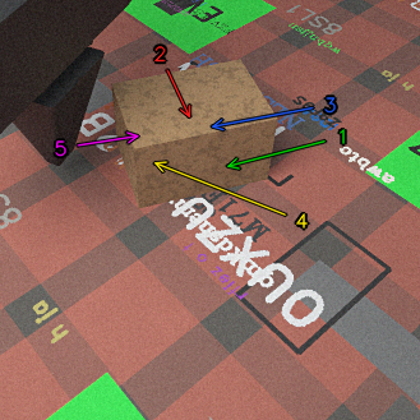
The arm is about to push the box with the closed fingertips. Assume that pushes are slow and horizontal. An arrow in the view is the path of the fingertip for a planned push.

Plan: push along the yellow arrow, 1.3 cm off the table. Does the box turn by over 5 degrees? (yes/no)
yes
